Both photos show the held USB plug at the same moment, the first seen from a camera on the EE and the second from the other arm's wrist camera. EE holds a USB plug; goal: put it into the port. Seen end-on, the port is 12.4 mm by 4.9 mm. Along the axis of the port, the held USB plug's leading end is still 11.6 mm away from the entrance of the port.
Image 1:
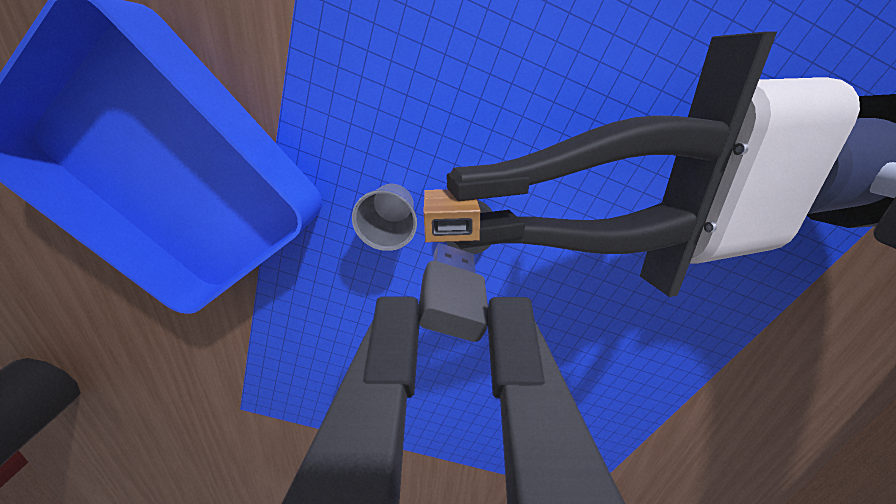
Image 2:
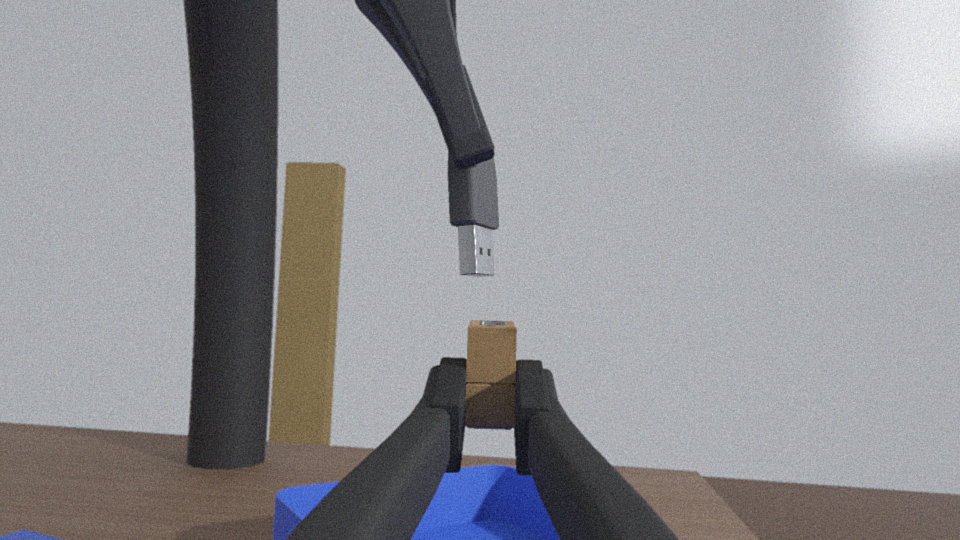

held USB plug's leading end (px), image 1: (453, 253)
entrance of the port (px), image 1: (452, 227)
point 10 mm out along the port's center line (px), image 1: (453, 240)
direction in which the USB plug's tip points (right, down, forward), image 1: [0.02, -0.55, 0.84]
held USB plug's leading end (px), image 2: (477, 275)
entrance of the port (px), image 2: (492, 323)
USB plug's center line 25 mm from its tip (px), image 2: (472, 175)
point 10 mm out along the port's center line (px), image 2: (493, 282)
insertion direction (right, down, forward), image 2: [-0.03, 1.00, -0.01]
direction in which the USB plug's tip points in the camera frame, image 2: [0.05, 1.00, -0.07]
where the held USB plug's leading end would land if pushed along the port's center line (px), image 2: (476, 322)
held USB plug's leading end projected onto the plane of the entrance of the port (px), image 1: (451, 237)
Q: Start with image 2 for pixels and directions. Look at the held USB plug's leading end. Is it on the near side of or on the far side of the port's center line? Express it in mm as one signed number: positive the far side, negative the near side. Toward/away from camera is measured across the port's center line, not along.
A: 0
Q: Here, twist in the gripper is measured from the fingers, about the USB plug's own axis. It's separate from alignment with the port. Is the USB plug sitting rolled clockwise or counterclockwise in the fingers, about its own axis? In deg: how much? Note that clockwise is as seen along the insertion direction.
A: clockwise, 21°
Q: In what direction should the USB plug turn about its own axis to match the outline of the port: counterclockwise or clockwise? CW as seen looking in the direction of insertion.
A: counterclockwise
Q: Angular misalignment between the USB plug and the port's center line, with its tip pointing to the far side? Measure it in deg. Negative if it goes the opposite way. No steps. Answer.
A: -4
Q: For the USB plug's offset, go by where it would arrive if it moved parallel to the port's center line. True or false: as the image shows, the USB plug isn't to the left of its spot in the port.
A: False
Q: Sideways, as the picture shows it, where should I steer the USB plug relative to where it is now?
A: Further right
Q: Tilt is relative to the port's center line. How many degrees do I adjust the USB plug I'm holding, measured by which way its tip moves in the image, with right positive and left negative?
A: -4°
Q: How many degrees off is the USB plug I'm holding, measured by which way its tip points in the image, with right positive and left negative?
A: 4°
